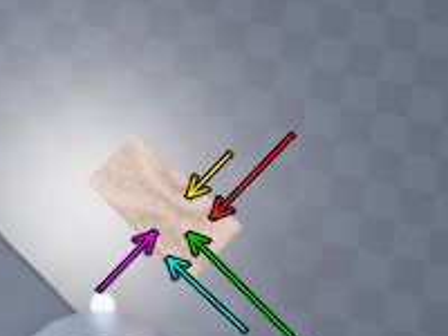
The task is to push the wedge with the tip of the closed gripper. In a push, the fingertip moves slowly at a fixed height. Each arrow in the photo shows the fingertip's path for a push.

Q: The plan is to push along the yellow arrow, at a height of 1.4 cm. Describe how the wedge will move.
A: It slides along with almost no turn.
